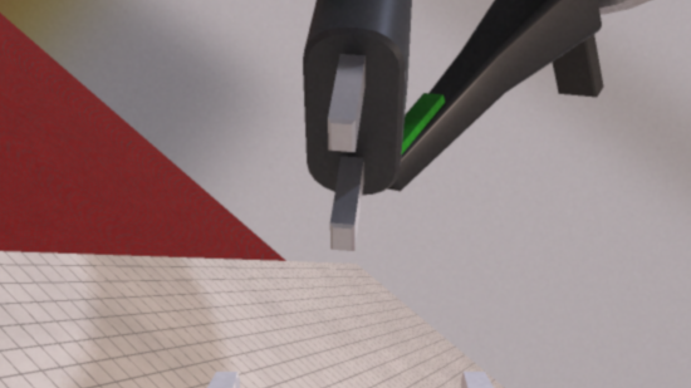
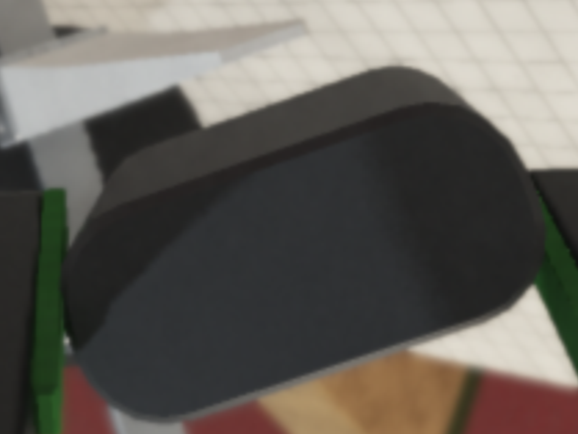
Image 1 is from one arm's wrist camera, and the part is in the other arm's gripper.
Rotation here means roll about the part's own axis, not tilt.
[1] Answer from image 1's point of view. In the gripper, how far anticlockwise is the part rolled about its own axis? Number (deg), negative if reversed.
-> -17

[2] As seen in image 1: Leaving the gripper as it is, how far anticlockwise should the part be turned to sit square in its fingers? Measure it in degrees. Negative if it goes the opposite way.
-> 17

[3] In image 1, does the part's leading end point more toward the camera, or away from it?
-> Toward
